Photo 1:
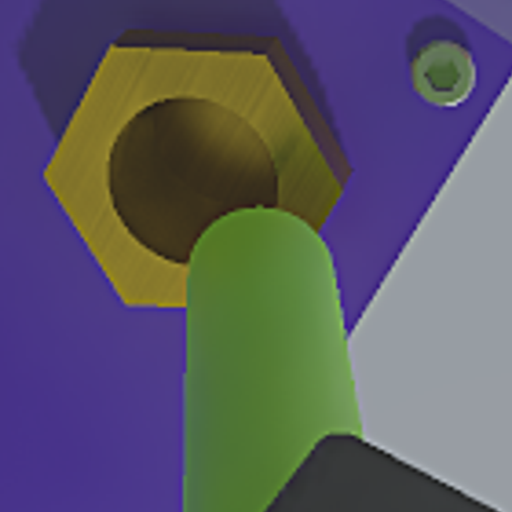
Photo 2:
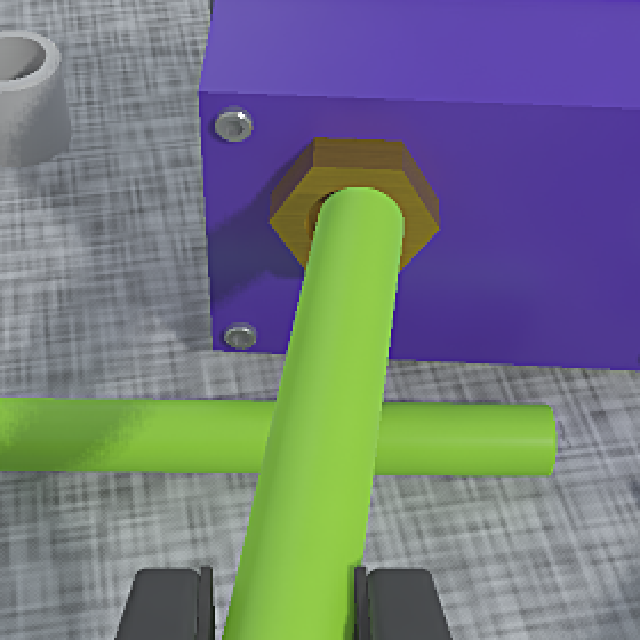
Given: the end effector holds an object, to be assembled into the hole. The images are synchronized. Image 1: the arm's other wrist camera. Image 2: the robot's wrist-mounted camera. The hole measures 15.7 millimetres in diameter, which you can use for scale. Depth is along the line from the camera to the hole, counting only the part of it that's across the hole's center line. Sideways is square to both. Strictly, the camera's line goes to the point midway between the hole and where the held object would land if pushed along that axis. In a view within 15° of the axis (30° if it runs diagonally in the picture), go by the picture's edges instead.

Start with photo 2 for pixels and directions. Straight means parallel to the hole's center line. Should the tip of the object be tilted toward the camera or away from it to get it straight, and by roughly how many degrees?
Toward the camera, 9.3°

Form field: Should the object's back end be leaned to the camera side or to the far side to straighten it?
The back end should be leaned 9.3° to the far side.

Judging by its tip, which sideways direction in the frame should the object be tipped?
Left

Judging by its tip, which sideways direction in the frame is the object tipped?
Right

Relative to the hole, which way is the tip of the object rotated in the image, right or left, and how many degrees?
Right, 4.8 degrees

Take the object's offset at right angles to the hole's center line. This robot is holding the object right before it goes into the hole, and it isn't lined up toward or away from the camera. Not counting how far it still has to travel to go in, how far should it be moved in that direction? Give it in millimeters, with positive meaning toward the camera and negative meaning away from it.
-9.3 mm

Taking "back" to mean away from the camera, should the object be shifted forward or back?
back

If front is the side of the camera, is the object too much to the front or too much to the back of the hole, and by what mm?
Too much to the front, 9.3 mm.

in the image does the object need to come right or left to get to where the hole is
left

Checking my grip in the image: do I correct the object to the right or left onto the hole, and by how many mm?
Left, 1.0 mm
